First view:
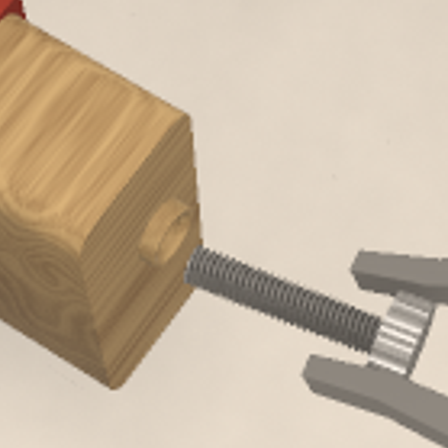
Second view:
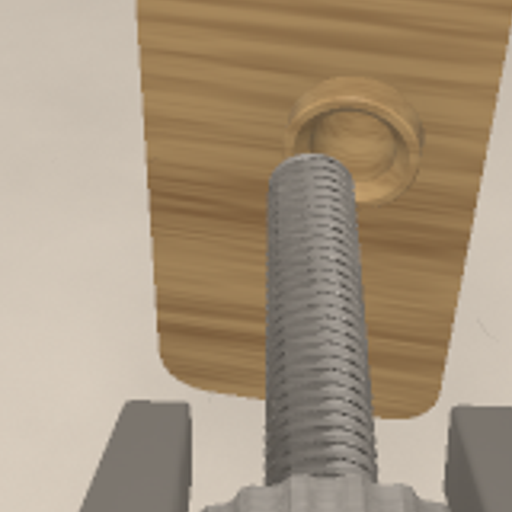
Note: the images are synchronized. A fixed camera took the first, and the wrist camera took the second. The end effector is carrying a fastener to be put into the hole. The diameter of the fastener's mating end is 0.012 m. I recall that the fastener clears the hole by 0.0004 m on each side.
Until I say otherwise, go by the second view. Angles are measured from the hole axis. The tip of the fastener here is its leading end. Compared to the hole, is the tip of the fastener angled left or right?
Left.

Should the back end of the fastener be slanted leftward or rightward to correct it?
It should be slanted leftward.

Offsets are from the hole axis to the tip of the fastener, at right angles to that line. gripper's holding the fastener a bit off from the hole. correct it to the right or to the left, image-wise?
to the right

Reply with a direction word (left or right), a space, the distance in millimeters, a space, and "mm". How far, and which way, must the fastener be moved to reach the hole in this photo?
right 5 mm

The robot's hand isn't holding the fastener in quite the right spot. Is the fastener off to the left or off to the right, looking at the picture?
It's off to the left.
